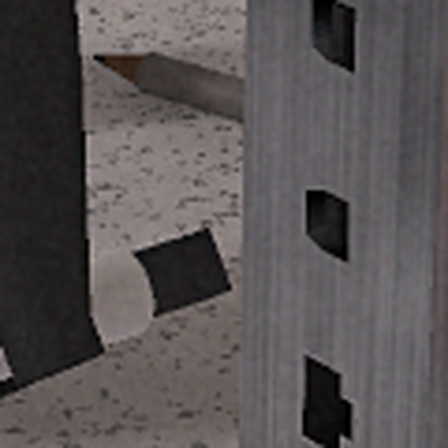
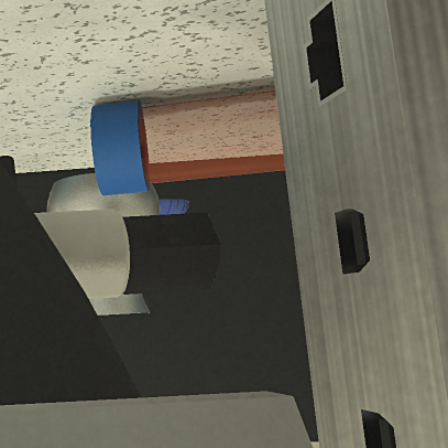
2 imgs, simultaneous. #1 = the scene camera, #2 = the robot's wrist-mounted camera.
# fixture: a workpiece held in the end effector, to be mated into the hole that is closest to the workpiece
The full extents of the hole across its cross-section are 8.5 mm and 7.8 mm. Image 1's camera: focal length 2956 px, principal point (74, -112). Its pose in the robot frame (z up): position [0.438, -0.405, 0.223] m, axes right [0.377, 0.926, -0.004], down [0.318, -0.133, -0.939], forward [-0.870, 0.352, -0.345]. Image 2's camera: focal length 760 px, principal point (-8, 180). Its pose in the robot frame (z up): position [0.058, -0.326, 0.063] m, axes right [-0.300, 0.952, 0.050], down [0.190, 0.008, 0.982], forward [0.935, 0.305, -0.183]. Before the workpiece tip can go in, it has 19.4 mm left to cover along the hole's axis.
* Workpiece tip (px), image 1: (207, 265)
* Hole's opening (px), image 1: (327, 222)
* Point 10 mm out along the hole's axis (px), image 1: (268, 246)
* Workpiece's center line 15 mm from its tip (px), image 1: (107, 297)
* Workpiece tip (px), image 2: (209, 247)
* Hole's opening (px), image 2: (352, 240)
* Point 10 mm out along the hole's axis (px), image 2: (277, 244)
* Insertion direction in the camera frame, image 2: [1.00, -0.05, 0.02]
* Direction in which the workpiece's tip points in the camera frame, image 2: [1.00, -0.05, 0.09]
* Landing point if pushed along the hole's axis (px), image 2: (355, 239)
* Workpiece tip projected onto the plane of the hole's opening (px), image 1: (322, 220)

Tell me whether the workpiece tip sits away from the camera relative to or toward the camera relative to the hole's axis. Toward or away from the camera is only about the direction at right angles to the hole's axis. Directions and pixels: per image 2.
Toward

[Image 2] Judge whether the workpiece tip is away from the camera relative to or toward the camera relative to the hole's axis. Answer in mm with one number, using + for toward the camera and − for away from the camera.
+0.9

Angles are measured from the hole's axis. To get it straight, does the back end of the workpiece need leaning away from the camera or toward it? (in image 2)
Away from the camera

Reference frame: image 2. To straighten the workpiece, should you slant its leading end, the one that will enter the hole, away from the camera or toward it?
toward

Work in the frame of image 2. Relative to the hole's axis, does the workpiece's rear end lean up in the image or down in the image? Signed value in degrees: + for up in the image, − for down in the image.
-0.5

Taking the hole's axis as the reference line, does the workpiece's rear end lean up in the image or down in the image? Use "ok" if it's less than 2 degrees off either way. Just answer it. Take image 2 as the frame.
ok

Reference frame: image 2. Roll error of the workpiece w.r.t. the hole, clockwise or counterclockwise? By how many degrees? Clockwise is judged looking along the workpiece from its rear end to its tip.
Counterclockwise, 36.5 degrees

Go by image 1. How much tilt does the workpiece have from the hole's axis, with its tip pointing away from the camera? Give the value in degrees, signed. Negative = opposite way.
-2.5

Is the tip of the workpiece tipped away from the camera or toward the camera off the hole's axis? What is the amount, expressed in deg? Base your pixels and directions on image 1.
Toward, 2.5 degrees
